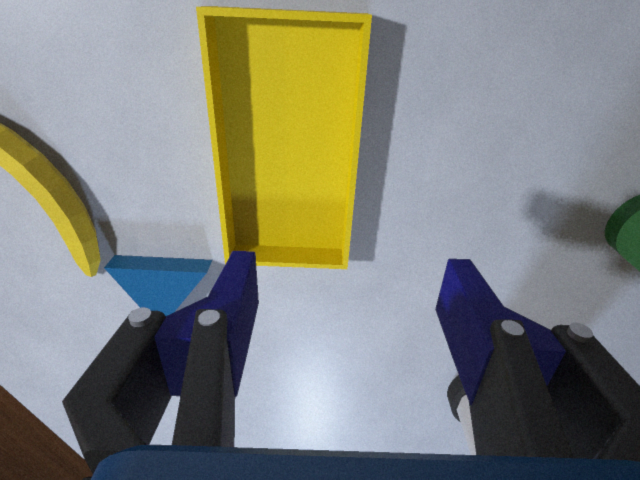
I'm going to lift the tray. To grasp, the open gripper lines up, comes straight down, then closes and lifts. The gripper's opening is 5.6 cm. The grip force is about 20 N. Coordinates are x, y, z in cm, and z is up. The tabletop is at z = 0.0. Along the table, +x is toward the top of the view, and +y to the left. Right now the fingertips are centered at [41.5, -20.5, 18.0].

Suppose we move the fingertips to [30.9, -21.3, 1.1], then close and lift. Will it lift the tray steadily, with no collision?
No.

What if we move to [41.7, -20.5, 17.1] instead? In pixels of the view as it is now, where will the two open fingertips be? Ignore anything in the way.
[262, 257] and [437, 263]

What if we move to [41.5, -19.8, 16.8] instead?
[242, 256] and [411, 262]
